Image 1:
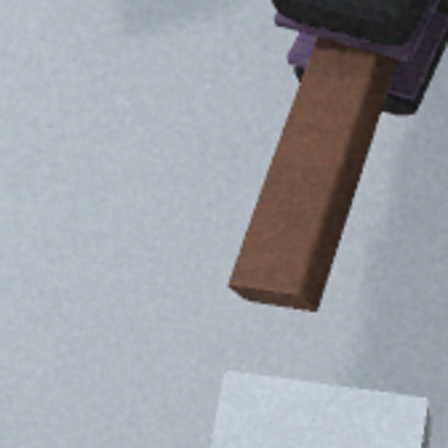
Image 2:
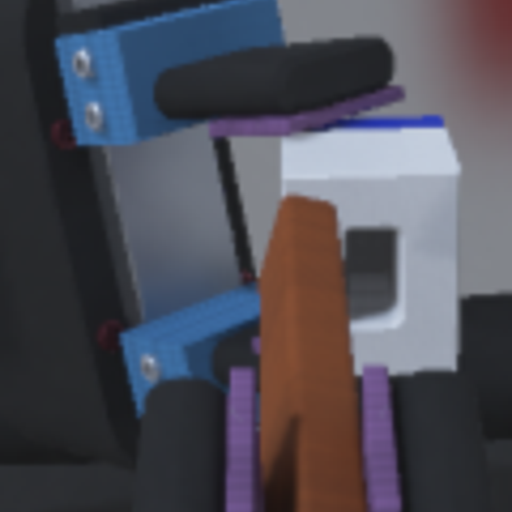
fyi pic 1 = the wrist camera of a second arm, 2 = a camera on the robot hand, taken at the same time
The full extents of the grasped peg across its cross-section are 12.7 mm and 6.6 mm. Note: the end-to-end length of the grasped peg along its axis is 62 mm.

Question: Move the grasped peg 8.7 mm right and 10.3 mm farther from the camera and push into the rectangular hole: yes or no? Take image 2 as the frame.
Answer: No. Tilt the grasped peg's back end 7° closer to the camera, pivoting on its leading end. Roll it 16° counterclockwise, as seen from its back end. Then make that move, and push it straight in.
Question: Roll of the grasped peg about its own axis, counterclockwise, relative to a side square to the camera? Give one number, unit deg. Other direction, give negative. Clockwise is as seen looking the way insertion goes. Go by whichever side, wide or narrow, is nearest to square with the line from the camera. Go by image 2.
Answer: -17
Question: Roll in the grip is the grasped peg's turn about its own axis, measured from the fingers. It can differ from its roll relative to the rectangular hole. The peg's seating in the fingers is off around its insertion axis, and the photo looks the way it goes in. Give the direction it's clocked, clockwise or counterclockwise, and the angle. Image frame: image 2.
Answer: clockwise, 16°
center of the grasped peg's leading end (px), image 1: (272, 298)
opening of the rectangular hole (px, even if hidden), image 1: (335, 399)
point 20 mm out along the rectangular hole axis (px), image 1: (356, 271)
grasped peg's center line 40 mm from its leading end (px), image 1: (351, 65)
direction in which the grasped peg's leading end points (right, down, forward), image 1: [-0.29, 0.94, -0.16]
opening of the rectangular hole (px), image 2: (372, 278)
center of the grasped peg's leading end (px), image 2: (297, 244)
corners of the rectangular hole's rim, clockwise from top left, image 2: (343, 231), (400, 229), (400, 324), (345, 325)
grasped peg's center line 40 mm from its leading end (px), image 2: (310, 462)
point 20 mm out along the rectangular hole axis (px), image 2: (383, 350)
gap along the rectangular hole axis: 11.5 mm
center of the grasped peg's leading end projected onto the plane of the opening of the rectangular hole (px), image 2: (296, 208)
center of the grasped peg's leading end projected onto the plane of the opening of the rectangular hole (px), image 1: (257, 376)
